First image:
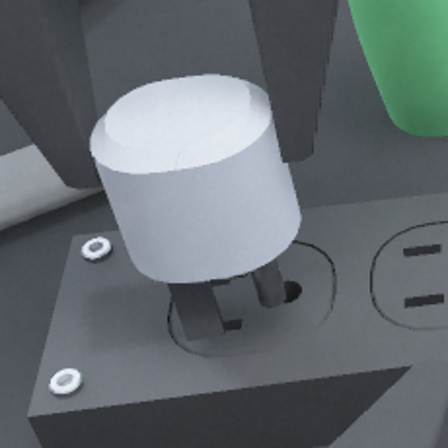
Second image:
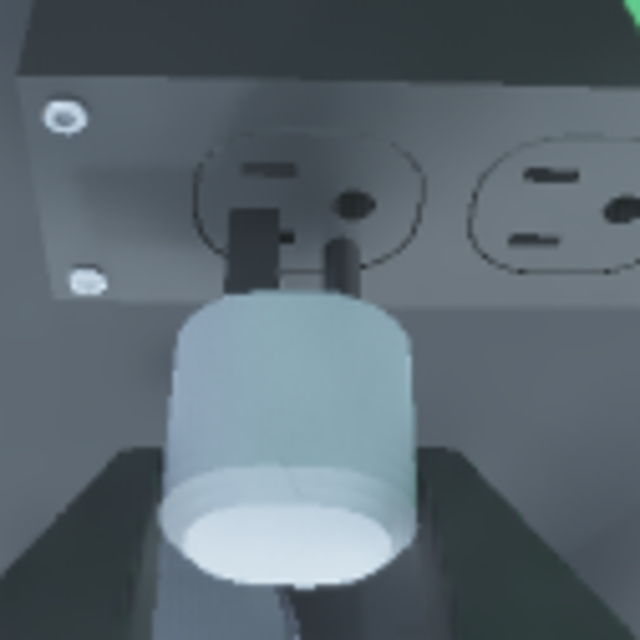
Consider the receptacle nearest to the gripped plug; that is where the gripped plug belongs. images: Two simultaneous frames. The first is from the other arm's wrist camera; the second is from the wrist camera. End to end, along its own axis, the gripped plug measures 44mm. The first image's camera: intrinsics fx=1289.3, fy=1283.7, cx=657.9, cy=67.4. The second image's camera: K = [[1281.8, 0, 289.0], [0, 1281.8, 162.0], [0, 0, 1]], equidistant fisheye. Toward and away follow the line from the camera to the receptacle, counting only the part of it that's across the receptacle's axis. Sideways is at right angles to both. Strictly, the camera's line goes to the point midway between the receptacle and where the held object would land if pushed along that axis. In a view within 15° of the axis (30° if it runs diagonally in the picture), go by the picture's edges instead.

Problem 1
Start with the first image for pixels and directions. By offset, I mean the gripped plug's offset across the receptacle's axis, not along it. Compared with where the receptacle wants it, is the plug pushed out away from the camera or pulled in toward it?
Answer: Pulled in
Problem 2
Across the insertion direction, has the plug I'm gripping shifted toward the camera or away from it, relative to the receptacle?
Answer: It has shifted toward the camera.
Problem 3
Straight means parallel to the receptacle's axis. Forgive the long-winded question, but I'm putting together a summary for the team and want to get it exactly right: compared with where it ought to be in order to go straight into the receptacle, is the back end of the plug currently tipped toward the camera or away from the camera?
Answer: Away
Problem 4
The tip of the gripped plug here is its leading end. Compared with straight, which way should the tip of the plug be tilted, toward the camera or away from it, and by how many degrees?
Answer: Away from the camera, 2.9°
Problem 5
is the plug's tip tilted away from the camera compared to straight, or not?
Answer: no
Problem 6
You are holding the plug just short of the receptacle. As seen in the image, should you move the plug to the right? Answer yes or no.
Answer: Yes
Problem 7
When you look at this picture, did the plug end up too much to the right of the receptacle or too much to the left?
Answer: left
